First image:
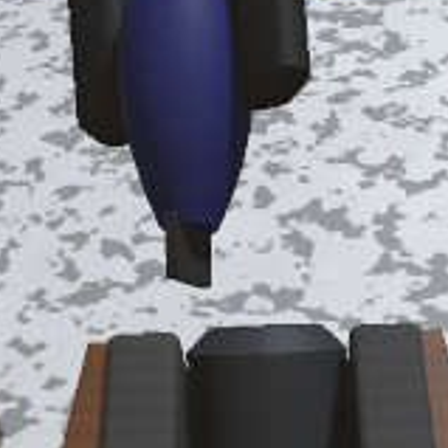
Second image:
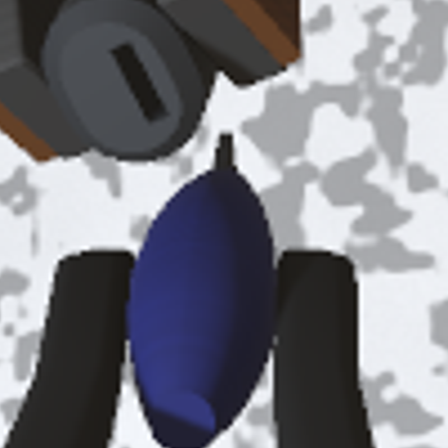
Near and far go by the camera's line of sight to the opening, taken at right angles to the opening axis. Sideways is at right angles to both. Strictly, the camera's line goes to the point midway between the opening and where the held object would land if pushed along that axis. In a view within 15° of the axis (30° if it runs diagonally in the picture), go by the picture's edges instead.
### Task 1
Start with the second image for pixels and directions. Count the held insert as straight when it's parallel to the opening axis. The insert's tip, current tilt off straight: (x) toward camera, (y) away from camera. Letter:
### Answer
x

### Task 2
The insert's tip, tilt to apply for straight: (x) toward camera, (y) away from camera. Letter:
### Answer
y

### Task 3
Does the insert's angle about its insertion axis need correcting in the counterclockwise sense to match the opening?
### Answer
Yes.

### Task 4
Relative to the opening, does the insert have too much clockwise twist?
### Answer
Yes.

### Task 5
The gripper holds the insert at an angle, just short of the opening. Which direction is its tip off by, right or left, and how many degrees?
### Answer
Left, 4 degrees

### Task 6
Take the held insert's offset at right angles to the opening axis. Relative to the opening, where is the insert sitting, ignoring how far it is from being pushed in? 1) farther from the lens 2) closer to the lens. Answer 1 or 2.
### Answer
1

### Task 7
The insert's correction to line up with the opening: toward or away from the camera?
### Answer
Toward

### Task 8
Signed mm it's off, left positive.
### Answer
-11 mm
